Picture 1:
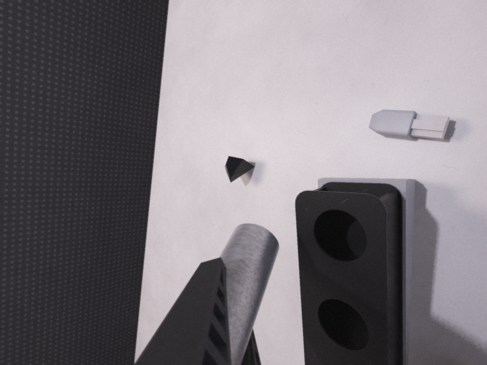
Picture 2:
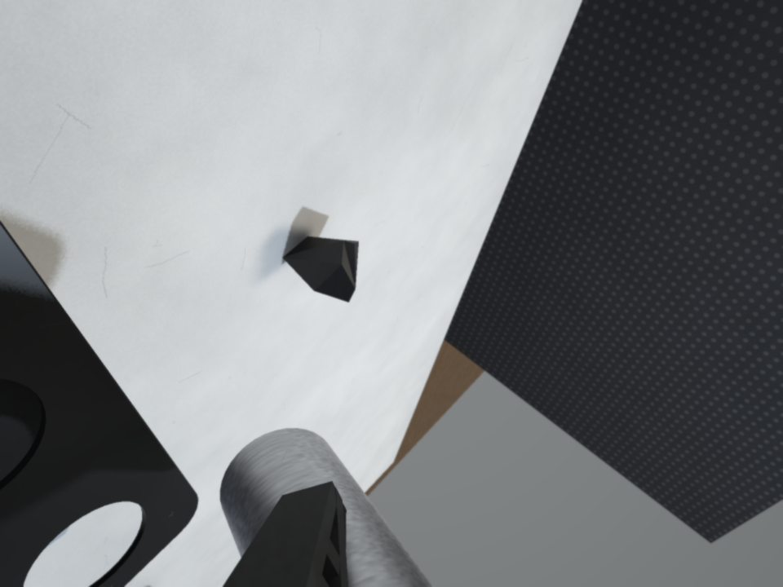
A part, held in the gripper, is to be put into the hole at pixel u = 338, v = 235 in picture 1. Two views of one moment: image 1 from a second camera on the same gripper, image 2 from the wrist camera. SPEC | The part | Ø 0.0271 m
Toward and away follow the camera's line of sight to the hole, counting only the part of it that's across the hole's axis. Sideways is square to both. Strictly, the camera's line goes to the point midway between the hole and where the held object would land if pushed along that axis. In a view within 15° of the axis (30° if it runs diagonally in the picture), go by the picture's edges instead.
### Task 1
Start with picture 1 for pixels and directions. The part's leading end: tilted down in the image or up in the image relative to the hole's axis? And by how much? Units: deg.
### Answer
up, 30°
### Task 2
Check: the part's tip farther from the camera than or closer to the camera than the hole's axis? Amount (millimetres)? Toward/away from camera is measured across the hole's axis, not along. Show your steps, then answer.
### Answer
Picture 1: leading end at (256, 238), hole at (338, 235)
Picture 2: leading end at (277, 476), hole at (89, 555)
Let g be the gap along the axis, d the offset away from picture 1's camera, and s the offset downward in picture 1
s ≈ -19.7 mm
In picture 1 it looks 35.7 mm out along the axis: 0.51 g + 0.85 d + 0.12 s = 35.7
In picture 2 it looks 13.8 mm out along the axis: 0.85 g - 0.34 d - 0.39 s = 13.8
Solving: g = 20.2 mm, d = 32.6 mm
Final answer: farther, 32.6 mm
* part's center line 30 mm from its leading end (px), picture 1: (236, 285)
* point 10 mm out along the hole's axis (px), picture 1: (329, 242)
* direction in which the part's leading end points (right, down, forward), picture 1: [0.36, -0.56, 0.75]
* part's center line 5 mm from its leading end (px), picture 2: (284, 489)
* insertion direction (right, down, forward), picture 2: [-0.76, -0.47, 0.45]
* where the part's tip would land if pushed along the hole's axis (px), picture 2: (222, 427)
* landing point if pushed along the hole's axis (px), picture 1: (277, 228)
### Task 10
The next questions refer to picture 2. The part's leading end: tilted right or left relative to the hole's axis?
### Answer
right
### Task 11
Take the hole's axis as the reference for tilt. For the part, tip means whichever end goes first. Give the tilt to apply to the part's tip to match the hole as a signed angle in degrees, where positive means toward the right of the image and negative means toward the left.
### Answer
-15°
